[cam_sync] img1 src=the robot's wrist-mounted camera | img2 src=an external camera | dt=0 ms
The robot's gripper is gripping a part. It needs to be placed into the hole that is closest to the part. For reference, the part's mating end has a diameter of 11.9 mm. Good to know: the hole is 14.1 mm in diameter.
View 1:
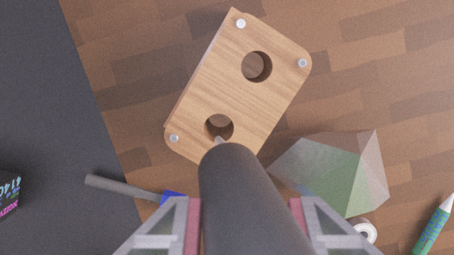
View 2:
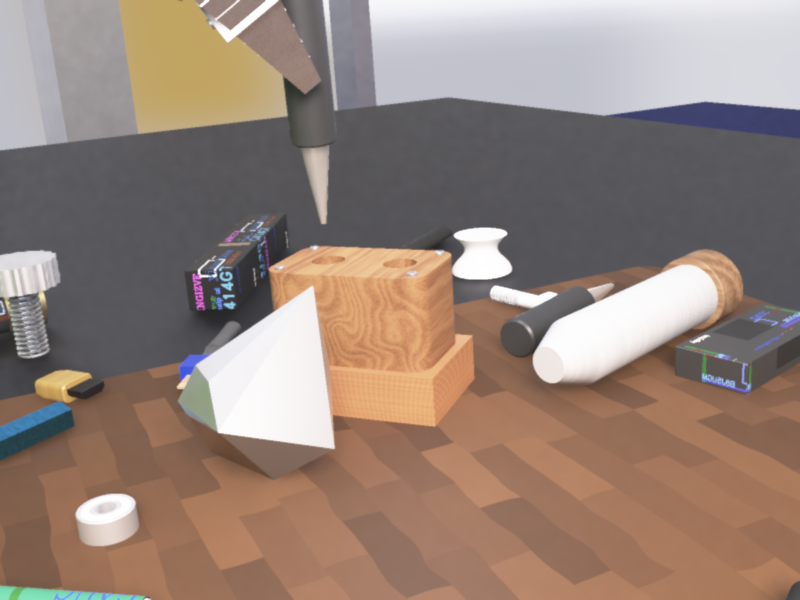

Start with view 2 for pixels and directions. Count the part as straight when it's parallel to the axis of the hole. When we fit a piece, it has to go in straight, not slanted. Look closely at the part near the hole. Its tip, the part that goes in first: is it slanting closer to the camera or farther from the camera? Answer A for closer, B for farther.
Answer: B
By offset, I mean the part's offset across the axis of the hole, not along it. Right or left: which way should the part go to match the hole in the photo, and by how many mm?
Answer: Right, 0.6 mm
